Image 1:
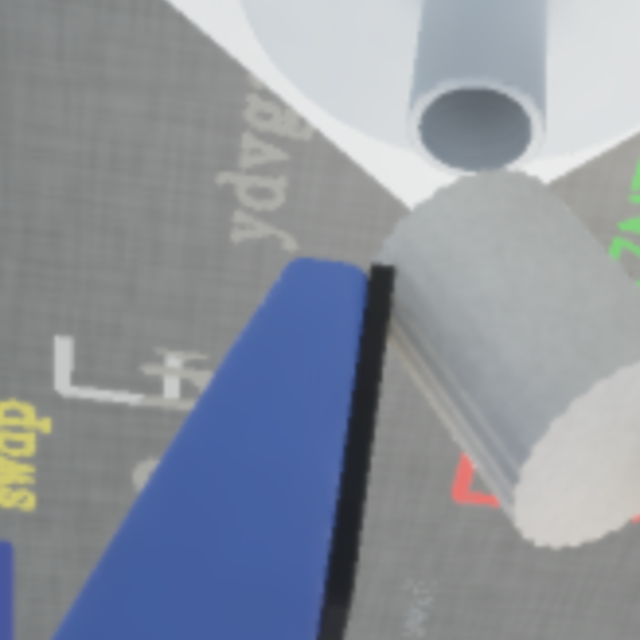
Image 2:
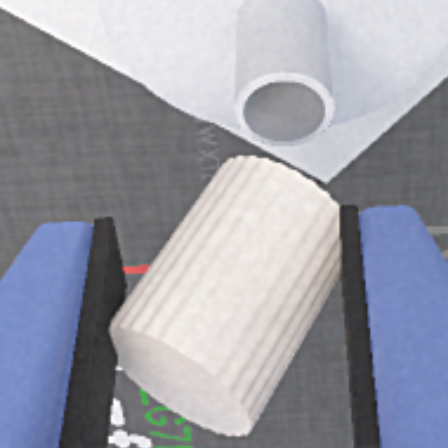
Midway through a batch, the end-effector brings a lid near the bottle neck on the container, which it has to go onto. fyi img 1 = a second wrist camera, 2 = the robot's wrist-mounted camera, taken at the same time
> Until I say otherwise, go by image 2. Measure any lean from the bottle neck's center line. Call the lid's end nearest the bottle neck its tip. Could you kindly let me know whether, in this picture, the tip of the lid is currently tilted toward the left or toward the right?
The tip is tilted toward the right.
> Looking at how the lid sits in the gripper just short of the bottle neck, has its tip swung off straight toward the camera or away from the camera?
Its tip has swung 10° toward the camera.
